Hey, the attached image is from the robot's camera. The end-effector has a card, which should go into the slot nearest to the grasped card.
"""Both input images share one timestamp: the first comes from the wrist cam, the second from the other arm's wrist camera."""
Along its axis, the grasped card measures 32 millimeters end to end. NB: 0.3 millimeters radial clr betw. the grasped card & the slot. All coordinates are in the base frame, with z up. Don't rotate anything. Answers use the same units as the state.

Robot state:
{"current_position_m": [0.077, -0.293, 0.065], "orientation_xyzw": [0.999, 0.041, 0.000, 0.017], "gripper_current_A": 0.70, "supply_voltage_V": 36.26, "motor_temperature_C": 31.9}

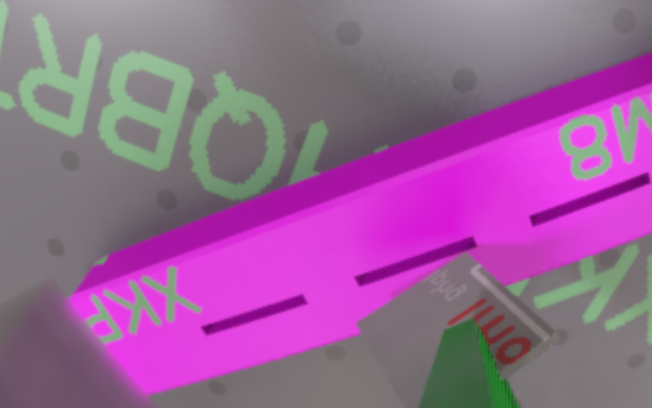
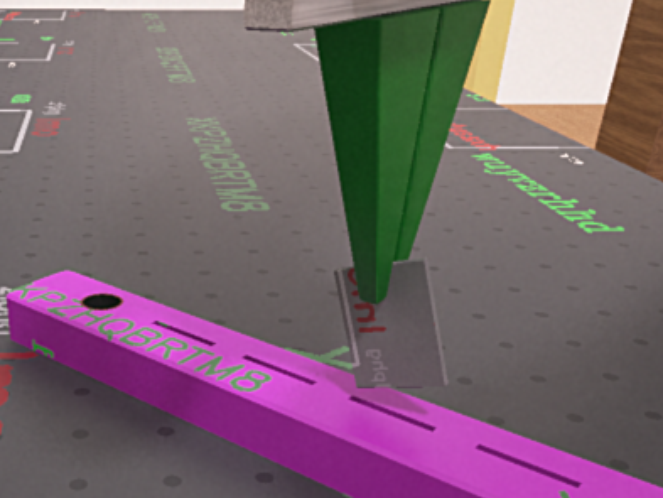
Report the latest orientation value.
[0.999, 0.041, 0.000, 0.017]

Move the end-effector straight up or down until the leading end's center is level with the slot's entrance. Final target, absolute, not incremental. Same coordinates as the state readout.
[0.077, -0.293, 0.057]
